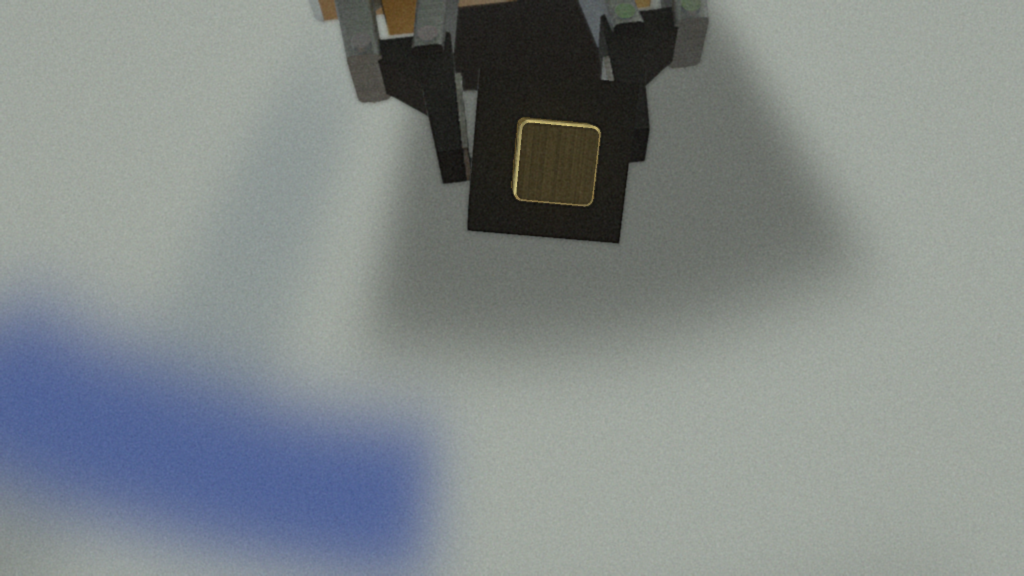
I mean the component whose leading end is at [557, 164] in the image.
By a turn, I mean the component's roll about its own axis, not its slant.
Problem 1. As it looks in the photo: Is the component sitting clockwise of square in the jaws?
Yes
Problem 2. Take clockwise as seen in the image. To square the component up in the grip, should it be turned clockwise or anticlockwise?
Anticlockwise
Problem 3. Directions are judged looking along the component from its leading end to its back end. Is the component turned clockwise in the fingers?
Yes
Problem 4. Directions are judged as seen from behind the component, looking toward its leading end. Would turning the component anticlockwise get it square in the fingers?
No
